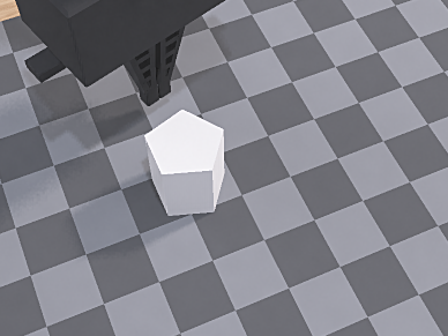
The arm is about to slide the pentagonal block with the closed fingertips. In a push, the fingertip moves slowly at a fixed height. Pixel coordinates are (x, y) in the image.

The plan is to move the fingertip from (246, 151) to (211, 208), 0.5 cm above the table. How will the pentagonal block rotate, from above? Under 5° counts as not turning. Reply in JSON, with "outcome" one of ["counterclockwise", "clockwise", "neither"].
{"outcome": "clockwise"}
